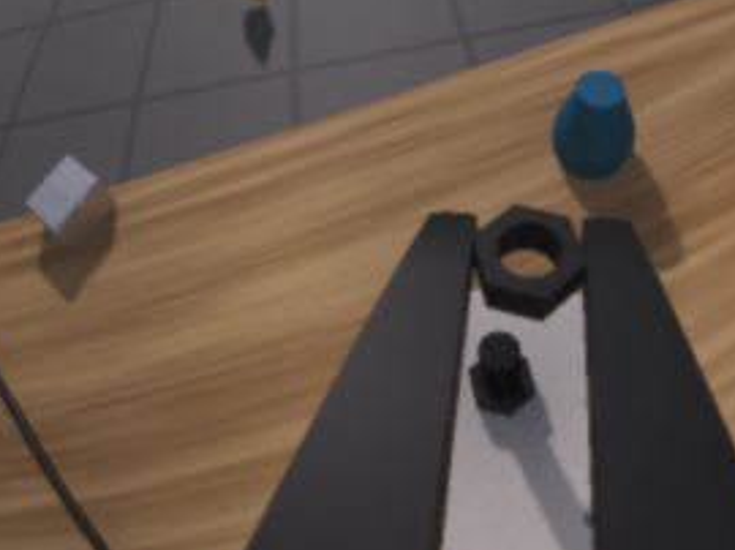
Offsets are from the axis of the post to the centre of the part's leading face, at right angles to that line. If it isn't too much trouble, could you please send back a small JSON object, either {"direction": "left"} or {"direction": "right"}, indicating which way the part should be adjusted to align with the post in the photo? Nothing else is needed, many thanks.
{"direction": "left"}
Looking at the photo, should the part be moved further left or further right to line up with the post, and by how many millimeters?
Further left, 4.4 mm
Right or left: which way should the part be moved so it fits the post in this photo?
left
